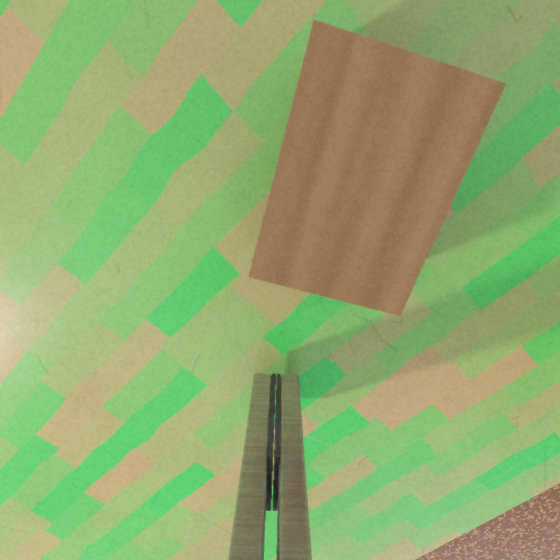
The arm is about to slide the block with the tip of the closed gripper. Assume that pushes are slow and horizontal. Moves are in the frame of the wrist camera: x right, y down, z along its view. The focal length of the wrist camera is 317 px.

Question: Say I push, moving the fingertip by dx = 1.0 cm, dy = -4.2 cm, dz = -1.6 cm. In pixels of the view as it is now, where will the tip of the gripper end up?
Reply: [316, 251]

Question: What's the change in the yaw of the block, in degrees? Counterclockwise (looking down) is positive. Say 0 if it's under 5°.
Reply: 0

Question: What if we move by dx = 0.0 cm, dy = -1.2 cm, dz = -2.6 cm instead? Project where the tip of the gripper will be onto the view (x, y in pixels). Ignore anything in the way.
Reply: [274, 384]

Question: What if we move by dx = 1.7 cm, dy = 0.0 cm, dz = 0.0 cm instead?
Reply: [333, 396]
